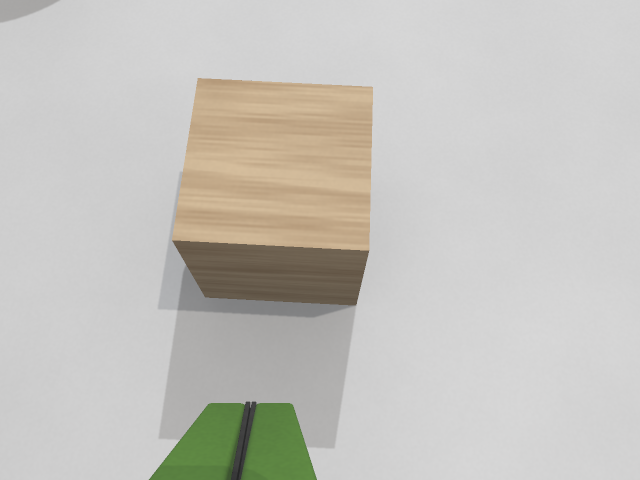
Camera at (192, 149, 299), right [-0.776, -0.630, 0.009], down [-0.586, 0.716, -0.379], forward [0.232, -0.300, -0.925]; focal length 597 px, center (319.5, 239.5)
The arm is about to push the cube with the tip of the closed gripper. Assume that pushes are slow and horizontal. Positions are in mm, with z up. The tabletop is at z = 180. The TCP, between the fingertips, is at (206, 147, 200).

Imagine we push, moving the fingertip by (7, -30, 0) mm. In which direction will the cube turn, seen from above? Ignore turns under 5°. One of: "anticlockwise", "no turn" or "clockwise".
anticlockwise

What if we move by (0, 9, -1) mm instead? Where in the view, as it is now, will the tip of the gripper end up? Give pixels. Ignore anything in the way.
(211, 463)
